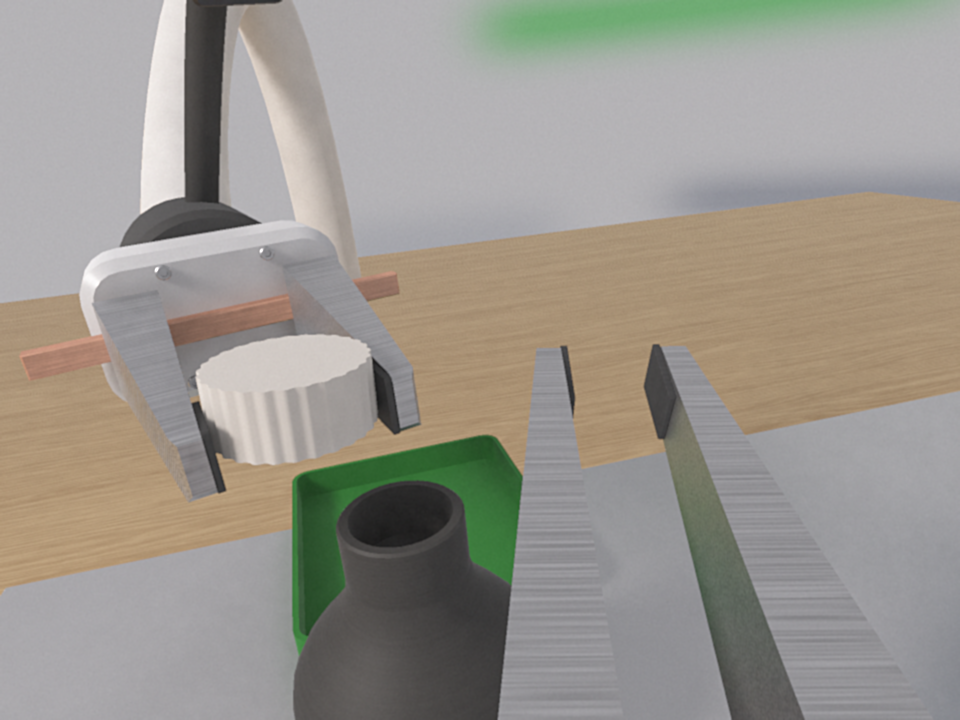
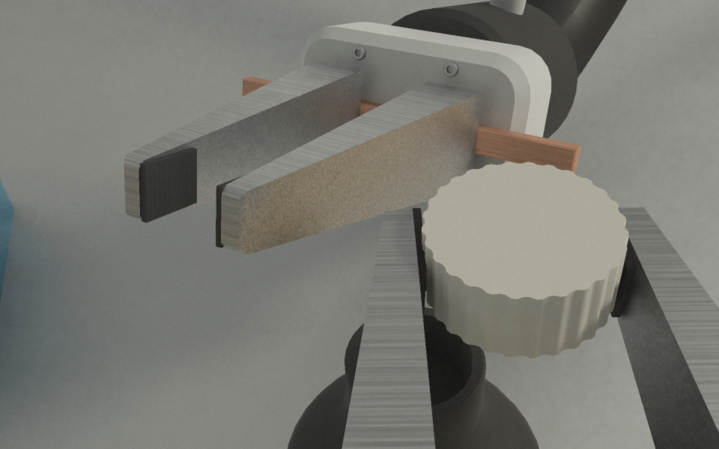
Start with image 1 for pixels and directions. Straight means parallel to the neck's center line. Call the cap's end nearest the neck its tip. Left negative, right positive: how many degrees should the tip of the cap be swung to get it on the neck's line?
2.5°
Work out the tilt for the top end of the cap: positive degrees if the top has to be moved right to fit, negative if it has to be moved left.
-2.5°
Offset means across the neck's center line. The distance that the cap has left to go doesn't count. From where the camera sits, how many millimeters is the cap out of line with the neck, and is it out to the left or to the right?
20.4 mm, to the left
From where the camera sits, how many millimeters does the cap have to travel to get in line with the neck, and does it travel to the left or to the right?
20.4 mm, to the right
